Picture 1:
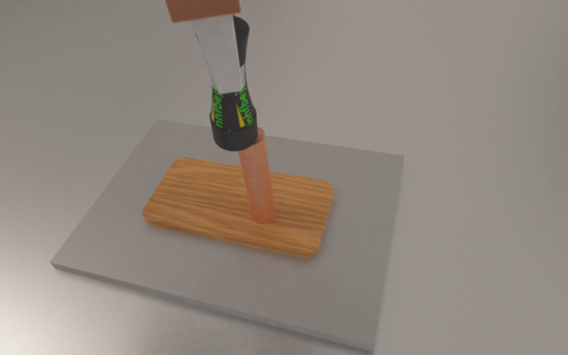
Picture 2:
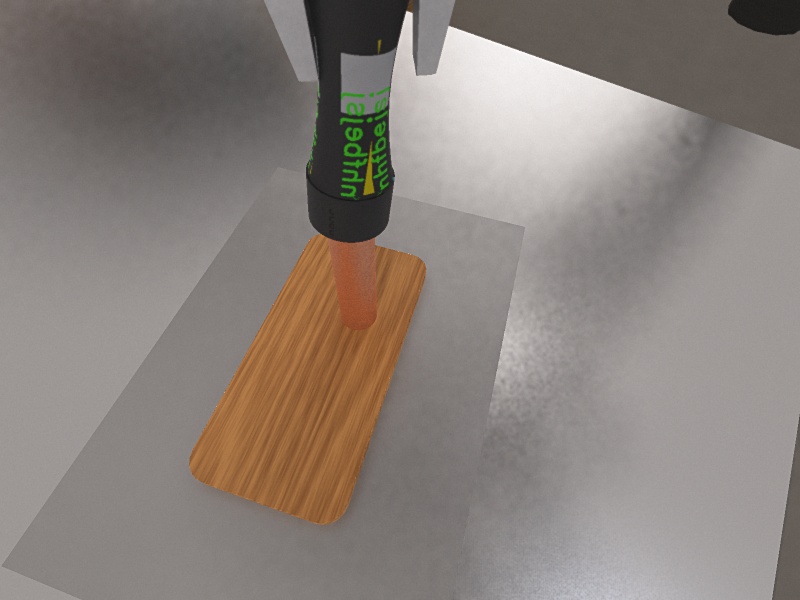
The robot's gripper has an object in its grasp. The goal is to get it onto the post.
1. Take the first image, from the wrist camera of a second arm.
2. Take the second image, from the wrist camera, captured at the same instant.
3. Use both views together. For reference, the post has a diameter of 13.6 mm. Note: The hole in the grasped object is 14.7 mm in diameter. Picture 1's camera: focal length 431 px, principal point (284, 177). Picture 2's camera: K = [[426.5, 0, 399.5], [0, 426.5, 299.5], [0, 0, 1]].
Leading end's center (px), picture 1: (235, 135)
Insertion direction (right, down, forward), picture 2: [-0.03, 0.54, 0.84]
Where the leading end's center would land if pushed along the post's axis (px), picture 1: (236, 137)
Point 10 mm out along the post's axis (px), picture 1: (247, 118)
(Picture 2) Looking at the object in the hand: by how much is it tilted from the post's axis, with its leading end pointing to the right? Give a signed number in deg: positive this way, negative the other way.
-6
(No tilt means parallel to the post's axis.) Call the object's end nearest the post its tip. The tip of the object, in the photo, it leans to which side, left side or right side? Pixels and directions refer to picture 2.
left
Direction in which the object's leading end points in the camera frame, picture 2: [-0.13, 0.59, 0.79]
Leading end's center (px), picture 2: (349, 214)
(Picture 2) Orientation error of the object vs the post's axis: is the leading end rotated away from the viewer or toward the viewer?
Toward
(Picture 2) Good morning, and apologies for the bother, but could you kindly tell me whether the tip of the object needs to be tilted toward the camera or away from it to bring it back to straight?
Away
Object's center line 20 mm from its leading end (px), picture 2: (352, 144)
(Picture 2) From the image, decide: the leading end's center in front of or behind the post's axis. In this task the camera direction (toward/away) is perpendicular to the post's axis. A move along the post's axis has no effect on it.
In front
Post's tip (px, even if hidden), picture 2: (347, 201)
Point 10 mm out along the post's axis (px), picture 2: (344, 171)
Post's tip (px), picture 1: (249, 135)
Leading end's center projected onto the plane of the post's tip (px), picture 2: (349, 218)
